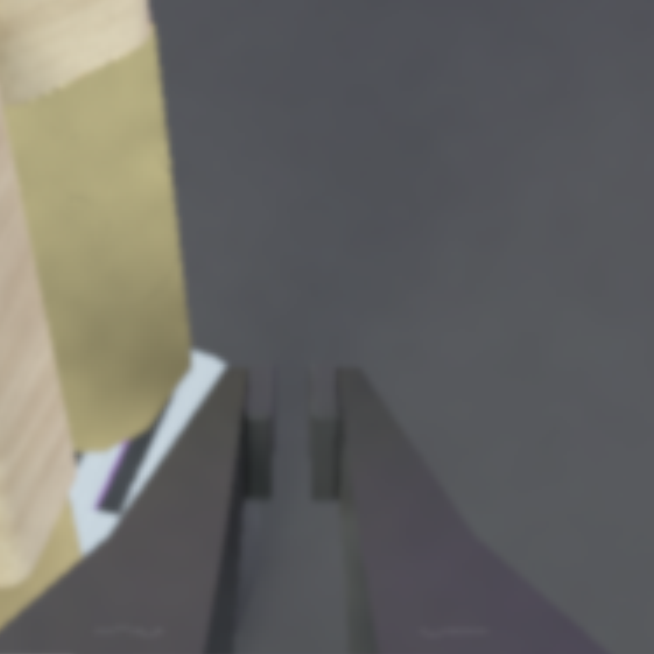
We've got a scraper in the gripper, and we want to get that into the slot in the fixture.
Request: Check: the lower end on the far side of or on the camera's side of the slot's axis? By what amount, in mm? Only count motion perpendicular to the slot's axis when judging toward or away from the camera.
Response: Camera's side, 7.6 mm

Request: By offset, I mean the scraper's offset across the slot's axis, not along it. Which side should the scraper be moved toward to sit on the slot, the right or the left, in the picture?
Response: right

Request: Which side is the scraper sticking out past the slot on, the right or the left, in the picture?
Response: left

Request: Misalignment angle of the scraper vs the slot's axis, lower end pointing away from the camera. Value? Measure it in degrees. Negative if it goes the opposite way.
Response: 0

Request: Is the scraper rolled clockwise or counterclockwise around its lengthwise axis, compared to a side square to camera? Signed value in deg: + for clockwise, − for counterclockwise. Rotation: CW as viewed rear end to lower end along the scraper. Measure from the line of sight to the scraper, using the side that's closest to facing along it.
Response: -26

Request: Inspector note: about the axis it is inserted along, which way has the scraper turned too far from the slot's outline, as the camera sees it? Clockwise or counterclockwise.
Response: clockwise

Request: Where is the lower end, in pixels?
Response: (123, 438)

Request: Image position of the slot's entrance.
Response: (137, 444)

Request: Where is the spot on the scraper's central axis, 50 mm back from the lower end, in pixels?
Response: (81, 188)

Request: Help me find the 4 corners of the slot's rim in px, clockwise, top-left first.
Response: (155, 380), (176, 385), (118, 513), (95, 508)

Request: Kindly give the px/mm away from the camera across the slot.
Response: 5.0

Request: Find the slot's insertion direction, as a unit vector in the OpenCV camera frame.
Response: [0.04, 0.65, 0.76]

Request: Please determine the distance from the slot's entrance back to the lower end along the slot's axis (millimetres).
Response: 11.2 mm

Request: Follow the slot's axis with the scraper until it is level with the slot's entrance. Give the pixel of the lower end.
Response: (131, 484)
